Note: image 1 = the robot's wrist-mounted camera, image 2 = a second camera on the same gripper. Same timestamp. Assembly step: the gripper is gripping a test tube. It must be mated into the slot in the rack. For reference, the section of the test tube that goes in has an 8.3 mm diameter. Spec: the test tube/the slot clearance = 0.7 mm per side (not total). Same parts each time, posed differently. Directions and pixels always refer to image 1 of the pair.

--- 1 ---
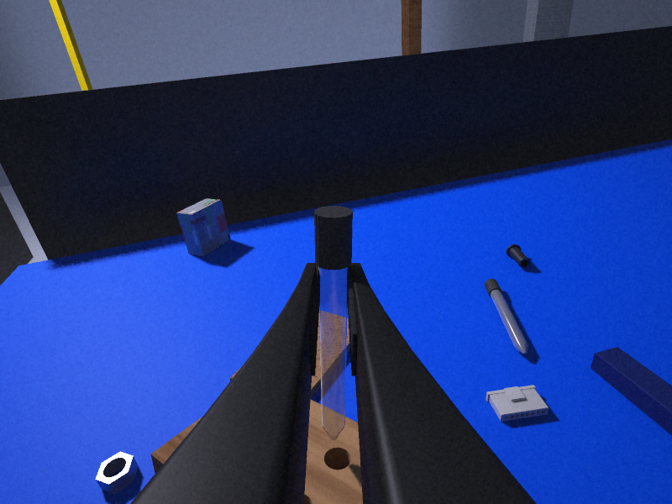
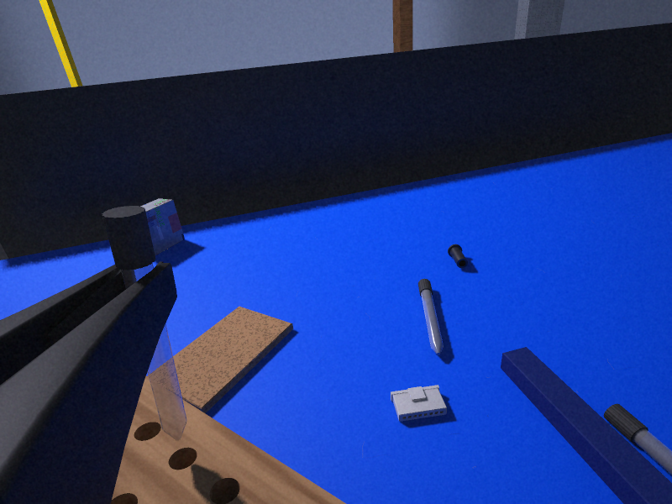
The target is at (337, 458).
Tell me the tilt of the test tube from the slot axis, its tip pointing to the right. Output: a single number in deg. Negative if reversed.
0
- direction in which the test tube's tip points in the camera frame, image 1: [0.00, 0.91, 0.42]

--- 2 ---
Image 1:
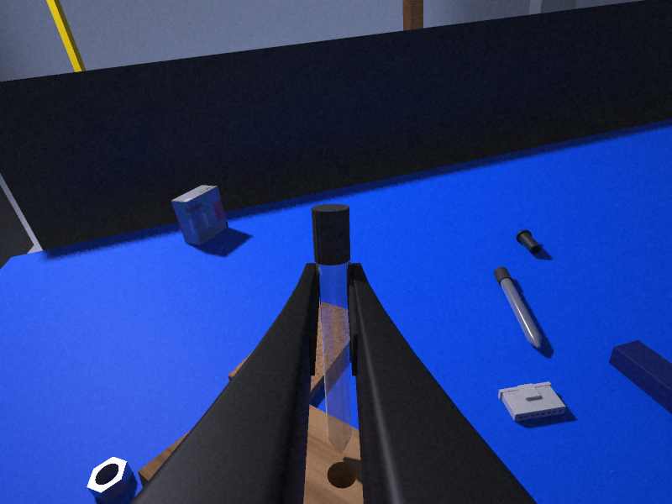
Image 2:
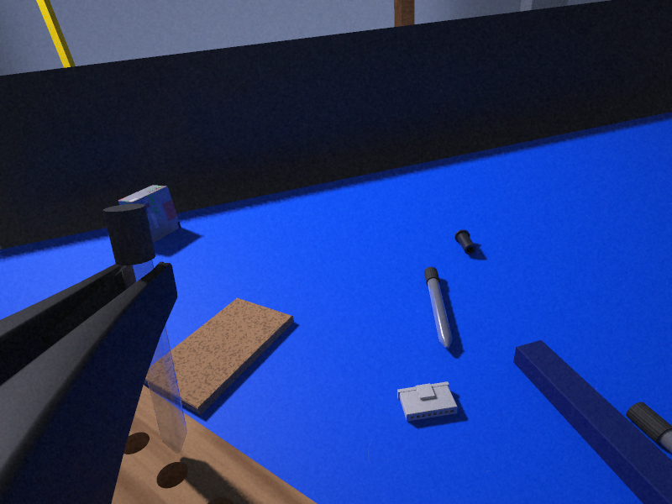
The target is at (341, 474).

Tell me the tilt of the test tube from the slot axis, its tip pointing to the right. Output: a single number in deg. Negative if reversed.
1
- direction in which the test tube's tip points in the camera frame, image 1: [0.04, 0.94, 0.33]

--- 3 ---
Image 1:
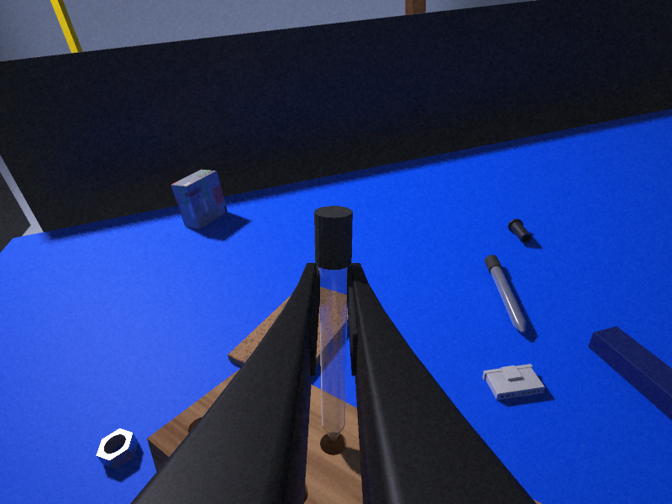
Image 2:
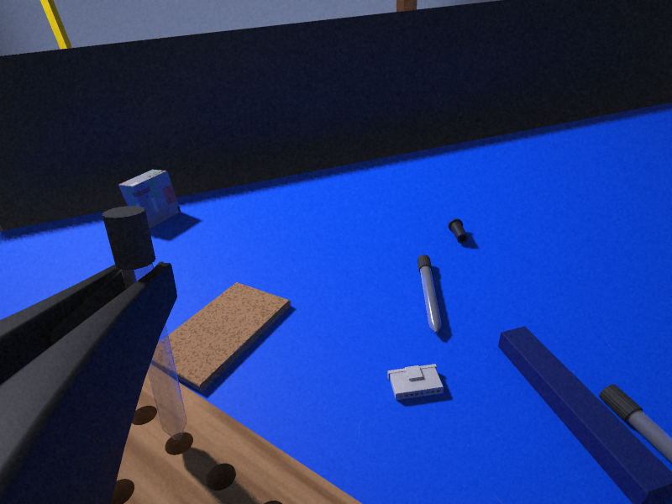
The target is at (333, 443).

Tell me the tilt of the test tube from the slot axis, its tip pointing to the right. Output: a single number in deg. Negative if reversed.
0
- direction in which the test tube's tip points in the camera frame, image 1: [0.00, 0.91, 0.42]

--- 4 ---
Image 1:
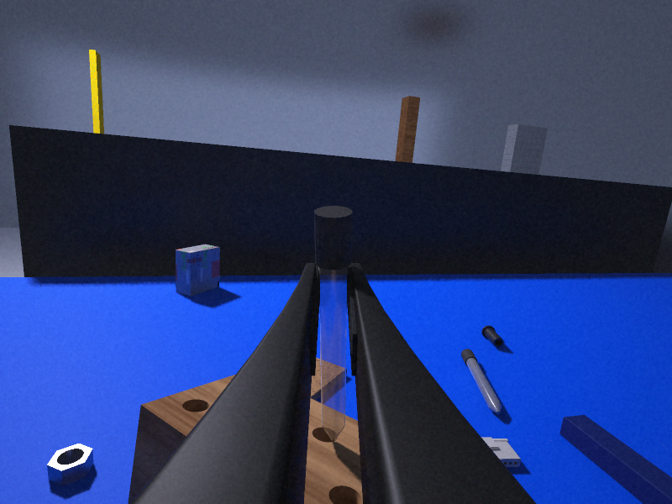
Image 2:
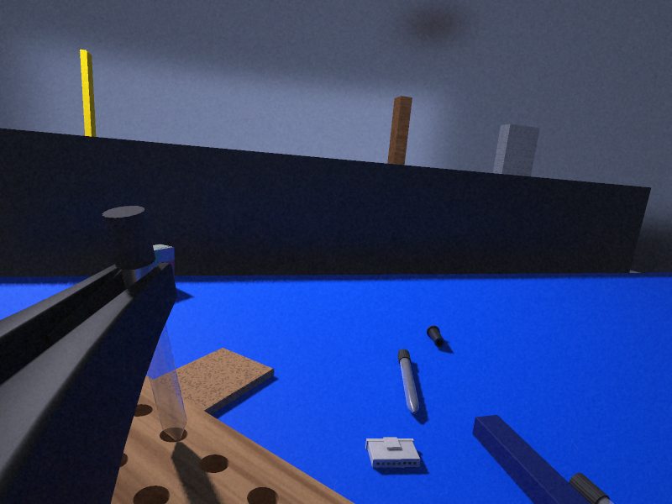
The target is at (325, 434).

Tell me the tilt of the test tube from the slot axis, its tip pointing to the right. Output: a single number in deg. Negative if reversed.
7
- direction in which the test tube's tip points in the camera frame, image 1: [0.00, 0.91, 0.42]

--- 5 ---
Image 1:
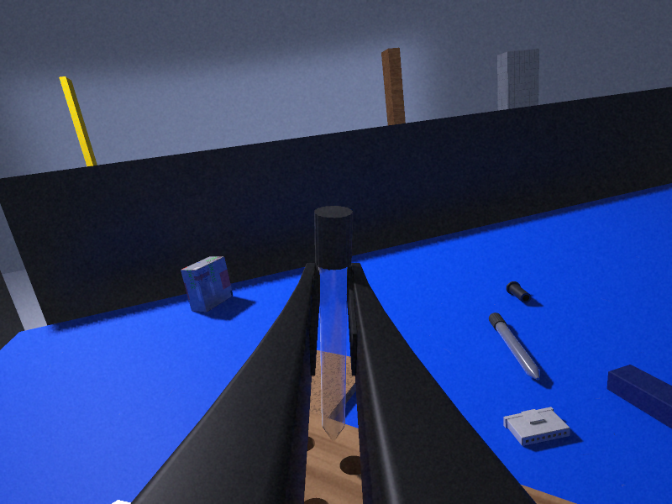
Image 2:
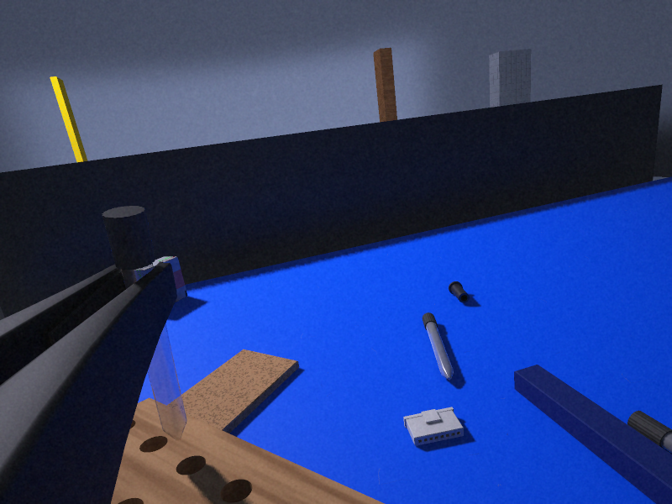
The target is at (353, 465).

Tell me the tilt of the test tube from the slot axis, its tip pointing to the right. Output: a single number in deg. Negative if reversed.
-2
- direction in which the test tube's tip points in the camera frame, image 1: [0.00, 0.91, 0.42]

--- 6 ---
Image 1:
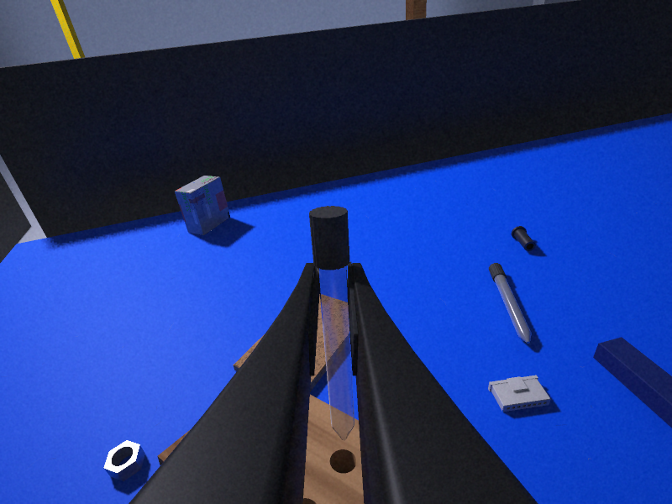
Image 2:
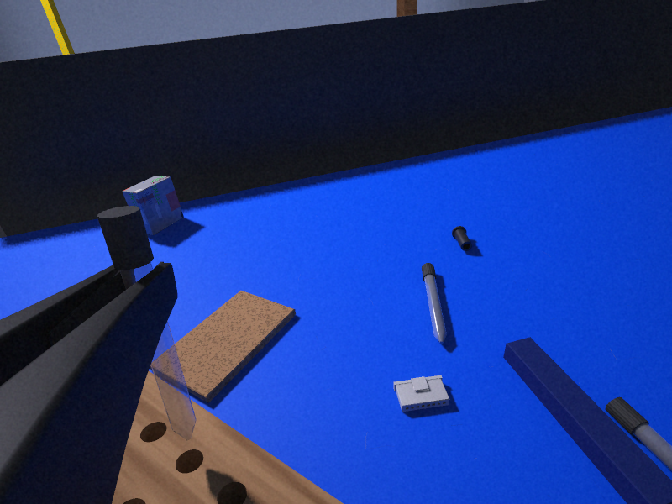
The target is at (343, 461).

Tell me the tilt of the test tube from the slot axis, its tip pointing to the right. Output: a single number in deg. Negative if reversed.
3
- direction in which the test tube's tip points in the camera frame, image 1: [0.06, 0.91, 0.42]
